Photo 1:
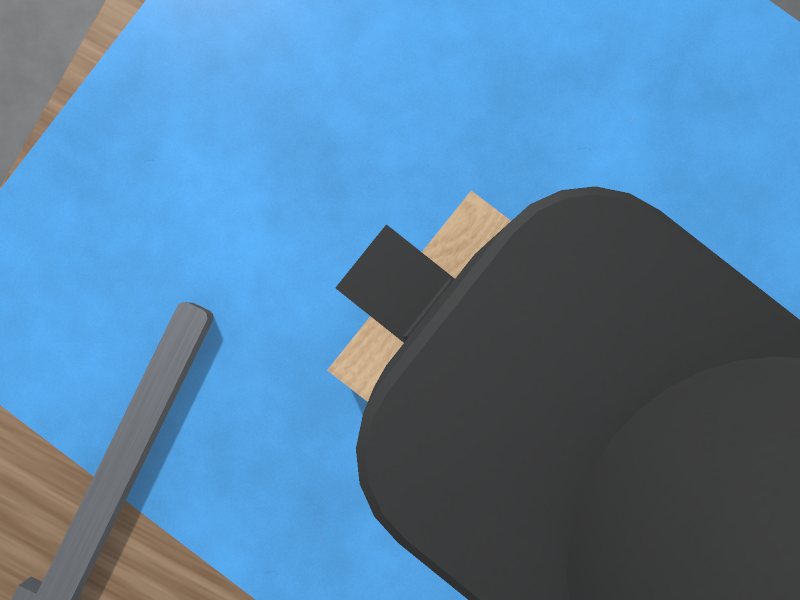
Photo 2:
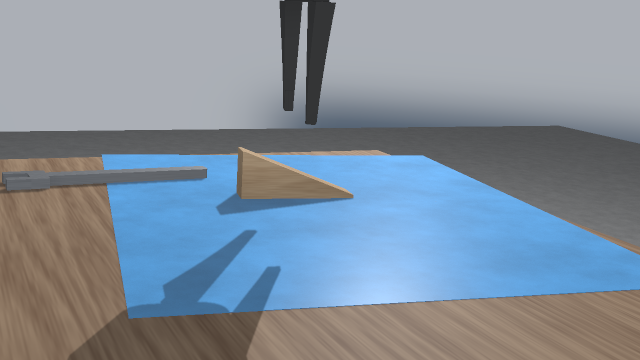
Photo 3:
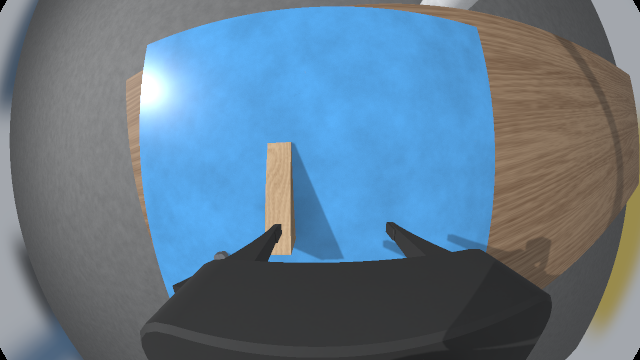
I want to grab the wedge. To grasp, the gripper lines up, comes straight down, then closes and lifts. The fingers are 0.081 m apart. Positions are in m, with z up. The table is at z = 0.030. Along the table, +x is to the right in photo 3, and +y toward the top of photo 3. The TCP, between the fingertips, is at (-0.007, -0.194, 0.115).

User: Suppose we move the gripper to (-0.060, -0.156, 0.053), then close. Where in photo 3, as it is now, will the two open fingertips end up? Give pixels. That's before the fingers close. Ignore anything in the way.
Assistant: (241, 173) and (318, 171)

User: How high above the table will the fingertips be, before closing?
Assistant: 0.023 m

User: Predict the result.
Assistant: The fingers miss it, and close on air.

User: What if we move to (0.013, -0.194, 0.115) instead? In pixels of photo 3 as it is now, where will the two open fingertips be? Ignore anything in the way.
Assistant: (307, 229) and (408, 225)

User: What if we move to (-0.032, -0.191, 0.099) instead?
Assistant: (255, 218) and (351, 218)

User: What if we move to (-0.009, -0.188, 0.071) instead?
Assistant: (286, 207) and (371, 206)

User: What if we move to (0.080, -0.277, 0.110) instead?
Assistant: (380, 307) and (453, 294)
